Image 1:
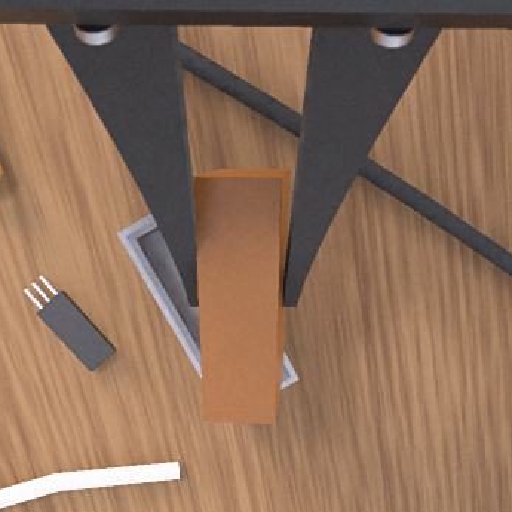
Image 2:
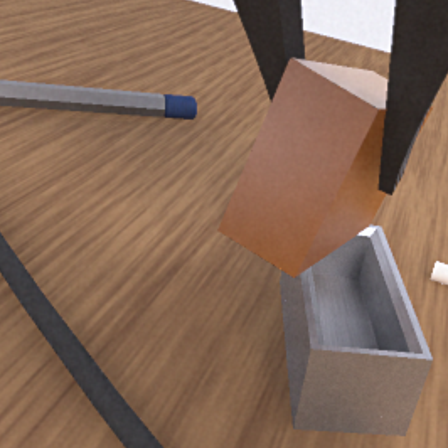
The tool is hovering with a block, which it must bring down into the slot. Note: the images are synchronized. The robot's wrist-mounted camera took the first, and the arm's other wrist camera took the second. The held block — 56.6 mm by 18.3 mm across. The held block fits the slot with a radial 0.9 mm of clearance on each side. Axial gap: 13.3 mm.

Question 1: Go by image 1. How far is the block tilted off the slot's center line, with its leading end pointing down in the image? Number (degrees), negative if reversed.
-10

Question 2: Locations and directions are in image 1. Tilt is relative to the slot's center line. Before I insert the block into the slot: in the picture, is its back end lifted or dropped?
Dropped
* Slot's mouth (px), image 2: (352, 276)
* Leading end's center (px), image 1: (254, 279)
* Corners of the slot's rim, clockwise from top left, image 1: (134, 239), (193, 204), (283, 375), (229, 404)
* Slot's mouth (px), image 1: (212, 310)

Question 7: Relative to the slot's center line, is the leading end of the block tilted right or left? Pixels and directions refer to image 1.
Right
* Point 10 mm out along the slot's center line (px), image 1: (213, 313)
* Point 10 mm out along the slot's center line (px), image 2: (361, 242)

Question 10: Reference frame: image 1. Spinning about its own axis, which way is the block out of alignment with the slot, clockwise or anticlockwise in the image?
It's out clockwise.

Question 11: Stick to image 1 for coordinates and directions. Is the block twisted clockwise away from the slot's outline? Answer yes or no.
Yes

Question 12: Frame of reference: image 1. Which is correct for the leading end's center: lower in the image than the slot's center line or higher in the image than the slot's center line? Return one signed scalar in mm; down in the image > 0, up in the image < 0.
-9.8

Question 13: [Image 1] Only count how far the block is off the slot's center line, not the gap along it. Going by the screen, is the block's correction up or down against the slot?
The correction is down on the screen.
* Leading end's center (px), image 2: (305, 228)
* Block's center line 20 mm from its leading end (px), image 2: (342, 153)
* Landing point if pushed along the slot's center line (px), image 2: (296, 276)
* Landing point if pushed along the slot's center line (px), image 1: (250, 277)
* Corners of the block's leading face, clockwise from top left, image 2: (217, 230), (313, 193), (368, 227), (294, 278)
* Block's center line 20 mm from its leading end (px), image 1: (246, 296)
